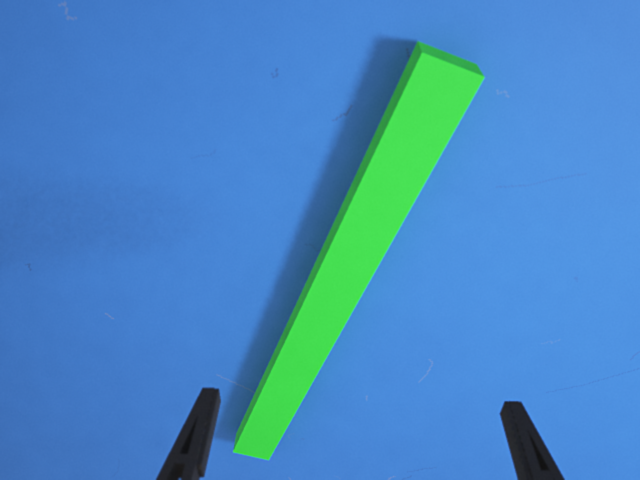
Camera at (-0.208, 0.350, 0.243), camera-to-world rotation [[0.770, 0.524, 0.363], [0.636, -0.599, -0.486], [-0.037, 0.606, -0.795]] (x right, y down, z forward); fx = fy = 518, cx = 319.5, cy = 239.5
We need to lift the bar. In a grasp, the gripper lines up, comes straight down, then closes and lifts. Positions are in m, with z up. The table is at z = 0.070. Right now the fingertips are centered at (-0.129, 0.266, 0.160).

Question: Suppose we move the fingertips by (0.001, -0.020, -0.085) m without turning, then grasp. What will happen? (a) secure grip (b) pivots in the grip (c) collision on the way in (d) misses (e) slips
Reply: a

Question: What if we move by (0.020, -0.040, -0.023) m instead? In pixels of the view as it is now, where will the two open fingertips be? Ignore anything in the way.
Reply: (218, 413) and (429, 423)

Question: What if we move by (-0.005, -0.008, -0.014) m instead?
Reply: (200, 358) and (456, 369)

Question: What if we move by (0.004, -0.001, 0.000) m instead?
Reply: (232, 402) and (509, 415)

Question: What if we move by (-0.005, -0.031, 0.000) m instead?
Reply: (147, 434) and (403, 446)

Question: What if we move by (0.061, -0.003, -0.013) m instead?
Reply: (377, 442) and (604, 452)

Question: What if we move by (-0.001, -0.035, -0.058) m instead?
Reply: (196, 308) and (388, 316)

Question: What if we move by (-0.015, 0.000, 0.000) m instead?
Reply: (170, 369) and (463, 382)

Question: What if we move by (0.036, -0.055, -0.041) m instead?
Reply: (239, 406) and (422, 414)
